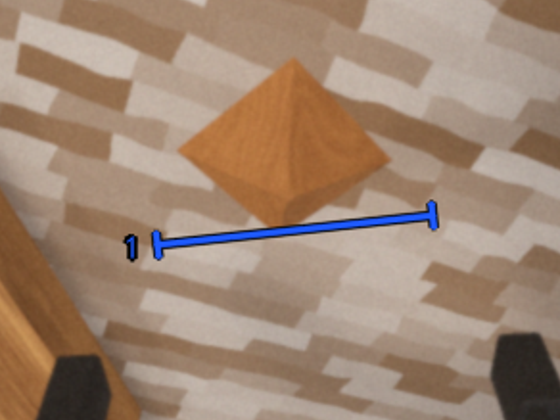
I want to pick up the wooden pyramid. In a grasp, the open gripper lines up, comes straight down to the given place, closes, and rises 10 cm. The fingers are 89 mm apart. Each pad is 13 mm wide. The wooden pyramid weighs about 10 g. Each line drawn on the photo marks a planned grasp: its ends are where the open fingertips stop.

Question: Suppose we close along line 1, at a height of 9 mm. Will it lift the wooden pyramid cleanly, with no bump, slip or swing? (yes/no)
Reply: no
